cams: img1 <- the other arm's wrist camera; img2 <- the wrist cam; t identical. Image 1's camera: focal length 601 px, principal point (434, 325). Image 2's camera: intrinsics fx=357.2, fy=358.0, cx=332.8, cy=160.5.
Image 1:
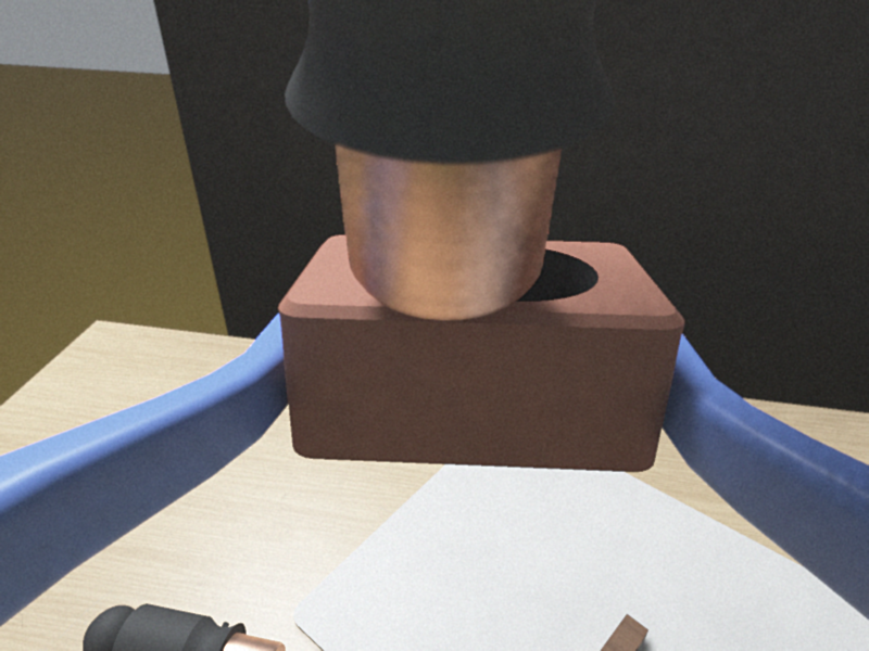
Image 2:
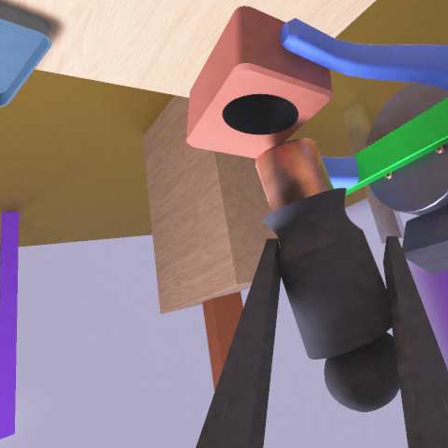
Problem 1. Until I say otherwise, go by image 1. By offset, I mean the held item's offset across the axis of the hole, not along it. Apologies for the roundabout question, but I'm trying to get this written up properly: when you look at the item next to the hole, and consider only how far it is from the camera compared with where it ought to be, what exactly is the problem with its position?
It's too close to the camera

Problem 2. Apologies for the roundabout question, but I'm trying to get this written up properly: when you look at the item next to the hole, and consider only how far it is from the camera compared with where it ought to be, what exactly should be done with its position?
Move it farther from the camera

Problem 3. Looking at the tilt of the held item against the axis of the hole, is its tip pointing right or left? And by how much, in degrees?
Left, 1.0°

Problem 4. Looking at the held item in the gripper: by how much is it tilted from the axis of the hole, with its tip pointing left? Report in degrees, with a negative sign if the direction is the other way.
+1.0

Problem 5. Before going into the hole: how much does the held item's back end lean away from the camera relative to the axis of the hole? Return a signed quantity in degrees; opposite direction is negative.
-18.4

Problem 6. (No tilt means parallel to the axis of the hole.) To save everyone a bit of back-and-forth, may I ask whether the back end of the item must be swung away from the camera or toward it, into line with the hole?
Away
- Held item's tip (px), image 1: (445, 258)
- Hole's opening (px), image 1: (511, 269)
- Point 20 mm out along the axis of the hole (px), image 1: (521, 135)
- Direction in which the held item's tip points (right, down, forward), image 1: [-0.01, 0.73, 0.68]
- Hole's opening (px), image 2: (261, 116)
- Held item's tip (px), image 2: (285, 151)
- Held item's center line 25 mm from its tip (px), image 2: (307, 212)
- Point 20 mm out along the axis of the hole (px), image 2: (263, 168)
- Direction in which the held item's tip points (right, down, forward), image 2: [-0.36, -0.91, 0.22]
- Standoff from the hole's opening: 6.3 mm
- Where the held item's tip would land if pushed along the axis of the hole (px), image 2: (284, 137)
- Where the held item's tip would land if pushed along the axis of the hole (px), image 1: (444, 303)

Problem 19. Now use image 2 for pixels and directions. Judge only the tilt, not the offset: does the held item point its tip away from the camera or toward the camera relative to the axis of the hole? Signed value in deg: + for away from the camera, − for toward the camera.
-9.0

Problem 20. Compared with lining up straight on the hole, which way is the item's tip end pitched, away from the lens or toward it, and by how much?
Toward the lens, 9.0°
